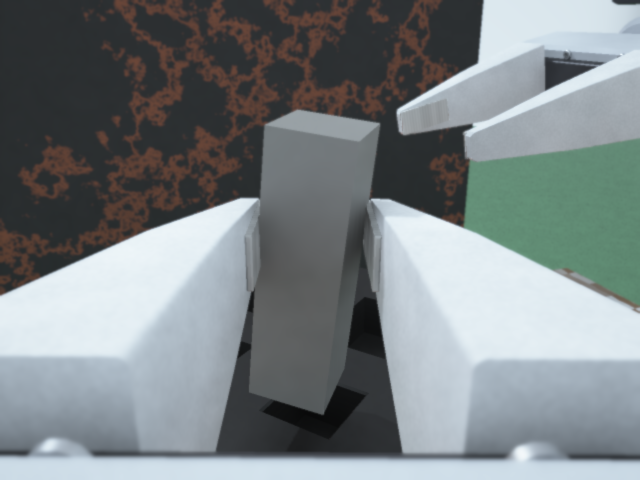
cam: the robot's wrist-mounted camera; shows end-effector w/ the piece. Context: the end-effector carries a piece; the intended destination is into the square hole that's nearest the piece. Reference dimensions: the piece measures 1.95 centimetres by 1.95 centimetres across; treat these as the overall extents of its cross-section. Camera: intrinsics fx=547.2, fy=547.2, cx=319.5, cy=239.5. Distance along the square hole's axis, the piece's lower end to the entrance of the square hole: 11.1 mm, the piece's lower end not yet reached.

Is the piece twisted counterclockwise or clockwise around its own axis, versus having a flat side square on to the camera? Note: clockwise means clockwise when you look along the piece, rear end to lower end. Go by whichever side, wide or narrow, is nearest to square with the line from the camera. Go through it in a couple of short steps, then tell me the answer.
Across its lower end, its midline runs from (264, 369) to (334, 390)
Square to the camera, that would run from (261, 376) to (335, 383)
So it's rolled about 16° clockwise
Answer: Clockwise
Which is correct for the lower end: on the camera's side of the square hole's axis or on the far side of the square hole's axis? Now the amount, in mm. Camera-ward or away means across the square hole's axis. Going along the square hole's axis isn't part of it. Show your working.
Lower end at (298, 379), square hole at (315, 401)
Gap along the axis ≈ 11.1 mm
Pushed straight in, it lands at (299, 415)
Its miss has a component of 12.9 px towards the camera
Scale that way ≈ 2.35 px/mm
Offset = 12.9 / 2.35 = 5.5 mm
Answer: Camera's side, 5.5 mm
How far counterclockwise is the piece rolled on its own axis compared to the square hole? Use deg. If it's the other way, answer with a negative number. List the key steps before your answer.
Across its lower end, its midline runs from (264, 369) to (334, 390)
Matched to the square hole, that would run from (268, 365) to (330, 395)
So it's rolled about 14° counterclockwise
Answer: 14
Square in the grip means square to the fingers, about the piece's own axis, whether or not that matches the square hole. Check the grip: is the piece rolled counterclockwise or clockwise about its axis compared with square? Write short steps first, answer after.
Across its lower end, its midline runs from (264, 369) to (334, 390)
Square in the fingers, that would run from (261, 376) to (335, 382)
So it's rolled about 18° clockwise
Answer: Clockwise
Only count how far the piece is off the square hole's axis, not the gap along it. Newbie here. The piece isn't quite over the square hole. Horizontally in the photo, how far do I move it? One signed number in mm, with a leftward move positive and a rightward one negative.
-4.3 mm
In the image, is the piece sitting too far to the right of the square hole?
No
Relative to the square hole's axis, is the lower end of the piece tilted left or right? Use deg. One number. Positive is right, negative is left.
-6
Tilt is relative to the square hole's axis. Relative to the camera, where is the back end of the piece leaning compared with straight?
Toward the camera
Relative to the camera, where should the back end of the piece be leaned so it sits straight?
Away from the camera
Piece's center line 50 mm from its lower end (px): (317, 199)
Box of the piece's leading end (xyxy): [248, 349, 344, 414]
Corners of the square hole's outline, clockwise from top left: (261, 410), (304, 371), (366, 393), (328, 437)
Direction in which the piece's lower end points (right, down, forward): [-0.10, 0.91, 0.41]
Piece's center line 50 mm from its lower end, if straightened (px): (293, 194)
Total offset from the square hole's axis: 7.0 mm
